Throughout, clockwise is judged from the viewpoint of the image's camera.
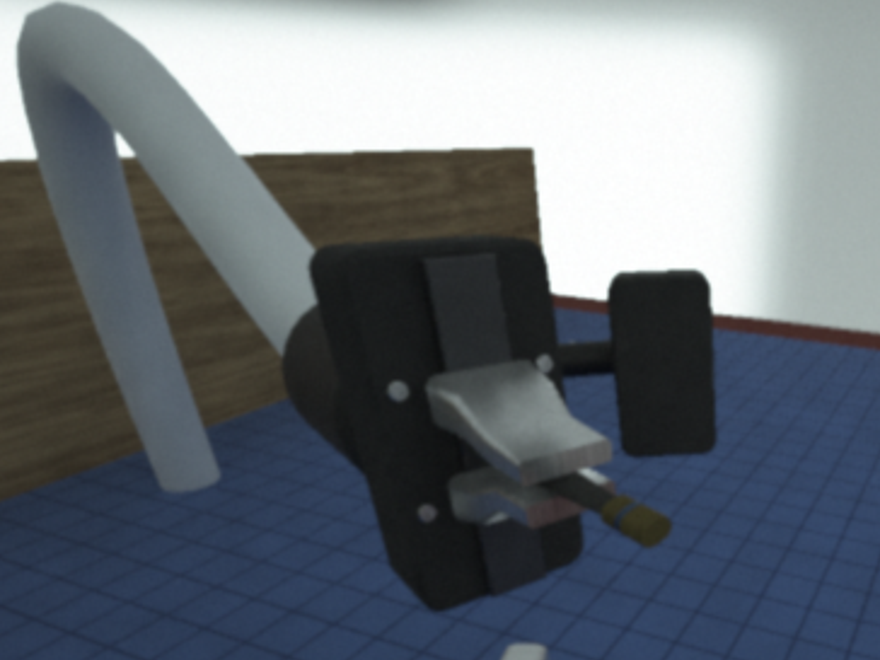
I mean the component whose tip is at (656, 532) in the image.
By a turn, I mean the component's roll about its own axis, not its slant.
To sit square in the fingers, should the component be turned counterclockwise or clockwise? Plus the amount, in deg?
19° clockwise
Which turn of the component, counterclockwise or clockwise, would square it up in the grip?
clockwise
